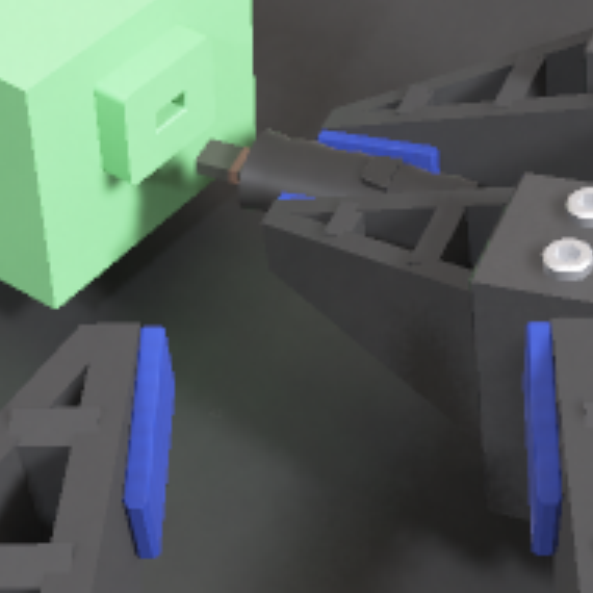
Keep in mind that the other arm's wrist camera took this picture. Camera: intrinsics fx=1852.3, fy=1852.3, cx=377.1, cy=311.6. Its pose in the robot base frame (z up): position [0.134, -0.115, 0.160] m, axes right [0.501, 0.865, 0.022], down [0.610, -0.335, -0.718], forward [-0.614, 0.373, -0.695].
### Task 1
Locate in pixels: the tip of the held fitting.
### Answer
(202, 155)
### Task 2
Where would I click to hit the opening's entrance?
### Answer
(171, 111)
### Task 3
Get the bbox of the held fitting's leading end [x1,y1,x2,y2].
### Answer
[193, 138, 210, 173]
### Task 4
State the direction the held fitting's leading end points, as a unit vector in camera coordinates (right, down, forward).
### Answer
[-0.94, -0.25, 0.25]
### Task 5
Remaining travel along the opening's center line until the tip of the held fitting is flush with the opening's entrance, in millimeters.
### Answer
5.4 mm
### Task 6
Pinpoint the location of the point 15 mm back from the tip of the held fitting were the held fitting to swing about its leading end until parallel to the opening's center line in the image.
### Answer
(306, 206)
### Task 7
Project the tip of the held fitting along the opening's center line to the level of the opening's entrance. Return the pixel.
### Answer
(166, 138)
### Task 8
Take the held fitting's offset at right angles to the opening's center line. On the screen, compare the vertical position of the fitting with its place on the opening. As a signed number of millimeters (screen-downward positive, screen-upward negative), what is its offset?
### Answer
+3.1 mm
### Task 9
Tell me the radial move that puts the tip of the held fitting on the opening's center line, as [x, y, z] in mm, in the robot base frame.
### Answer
[-0.5, 1.1, 3.2]
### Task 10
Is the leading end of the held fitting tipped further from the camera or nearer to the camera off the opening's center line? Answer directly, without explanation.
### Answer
nearer
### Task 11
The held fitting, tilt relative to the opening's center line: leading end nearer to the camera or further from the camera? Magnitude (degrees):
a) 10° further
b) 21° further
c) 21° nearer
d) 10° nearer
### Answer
d
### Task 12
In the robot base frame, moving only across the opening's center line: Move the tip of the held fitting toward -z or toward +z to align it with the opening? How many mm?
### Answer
+z, 3.2 mm
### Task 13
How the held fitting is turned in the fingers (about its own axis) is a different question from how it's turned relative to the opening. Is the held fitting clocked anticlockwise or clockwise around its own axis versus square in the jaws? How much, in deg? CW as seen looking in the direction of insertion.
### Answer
Hard to tell from this view: somewhere between 7° clockwise and 29° anticlockwise. I'd look again from closer, or from another side.
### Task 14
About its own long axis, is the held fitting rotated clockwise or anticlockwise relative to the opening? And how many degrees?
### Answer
Hard to tell from this view: somewhere between 26° clockwise and 9° anticlockwise. A closer look or another angle would help.
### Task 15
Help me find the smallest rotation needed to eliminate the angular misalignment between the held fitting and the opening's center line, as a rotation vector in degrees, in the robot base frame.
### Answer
[0, 1, -15]
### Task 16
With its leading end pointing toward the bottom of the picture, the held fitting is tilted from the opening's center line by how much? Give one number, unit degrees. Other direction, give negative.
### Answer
11
